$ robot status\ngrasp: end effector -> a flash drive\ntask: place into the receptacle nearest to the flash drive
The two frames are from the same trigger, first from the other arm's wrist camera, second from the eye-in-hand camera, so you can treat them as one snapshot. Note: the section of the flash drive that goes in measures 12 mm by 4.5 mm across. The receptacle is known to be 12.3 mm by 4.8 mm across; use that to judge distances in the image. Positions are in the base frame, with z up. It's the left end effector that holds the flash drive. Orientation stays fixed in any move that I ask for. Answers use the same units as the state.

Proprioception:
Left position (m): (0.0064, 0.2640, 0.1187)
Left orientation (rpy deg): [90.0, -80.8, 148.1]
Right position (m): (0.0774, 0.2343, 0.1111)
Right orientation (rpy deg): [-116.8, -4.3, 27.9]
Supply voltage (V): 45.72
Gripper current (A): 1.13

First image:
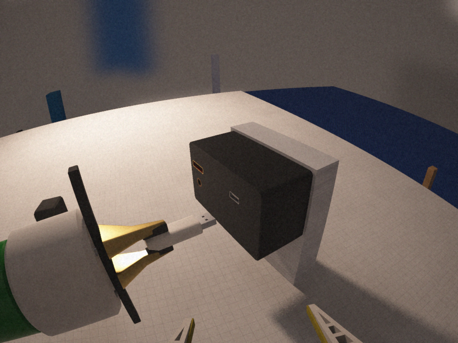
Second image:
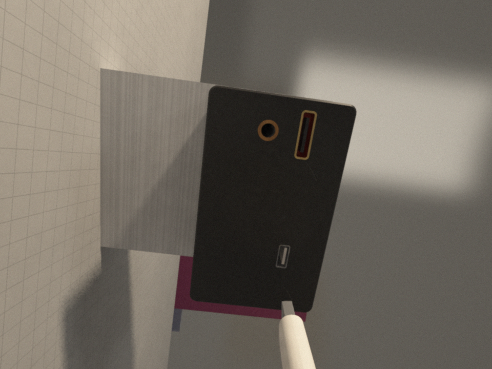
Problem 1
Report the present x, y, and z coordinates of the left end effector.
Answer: (0.0064, 0.2640, 0.1187)
